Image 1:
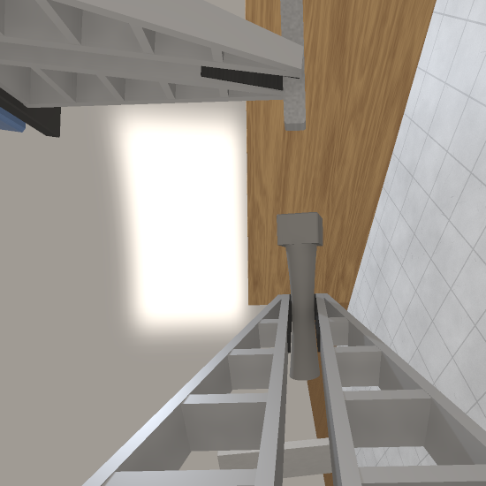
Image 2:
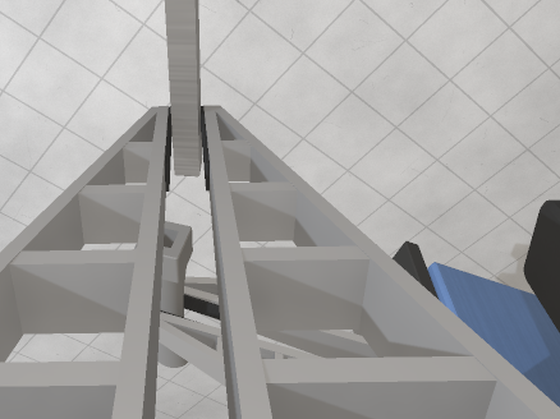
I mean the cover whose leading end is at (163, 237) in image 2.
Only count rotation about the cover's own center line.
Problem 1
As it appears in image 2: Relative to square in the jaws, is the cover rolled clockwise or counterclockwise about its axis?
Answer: Clockwise
